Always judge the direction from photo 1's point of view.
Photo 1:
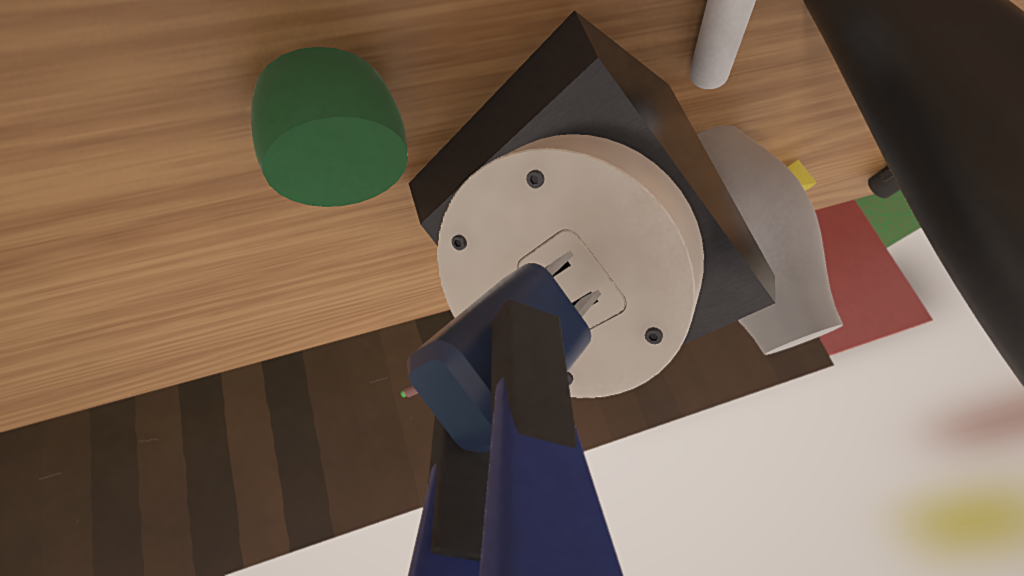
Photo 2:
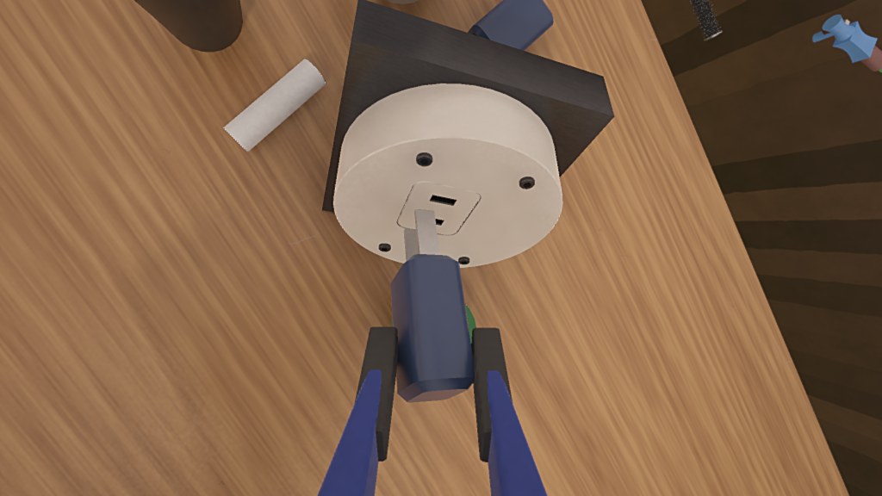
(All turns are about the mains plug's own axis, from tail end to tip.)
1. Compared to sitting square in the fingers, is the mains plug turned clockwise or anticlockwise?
clockwise
